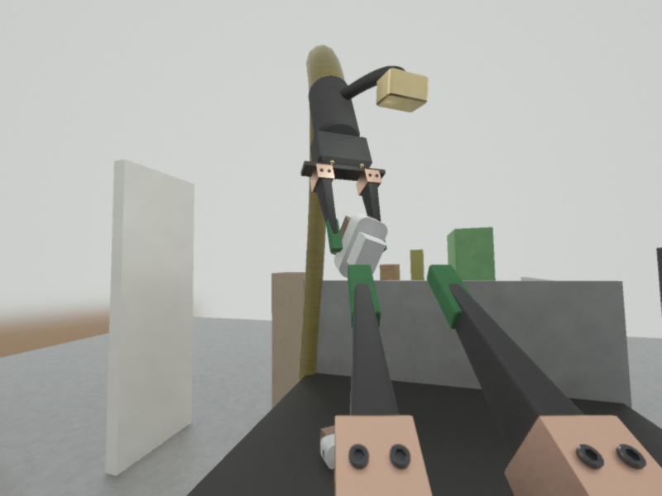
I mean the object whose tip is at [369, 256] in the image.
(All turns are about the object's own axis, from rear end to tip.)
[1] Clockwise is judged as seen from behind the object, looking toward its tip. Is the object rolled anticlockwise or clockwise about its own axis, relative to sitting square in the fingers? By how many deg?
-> 16° anticlockwise
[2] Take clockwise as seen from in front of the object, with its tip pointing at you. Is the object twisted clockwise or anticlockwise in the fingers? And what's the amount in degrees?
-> 16° clockwise
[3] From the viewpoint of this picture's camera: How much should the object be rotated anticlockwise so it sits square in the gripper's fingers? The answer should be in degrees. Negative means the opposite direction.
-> +16
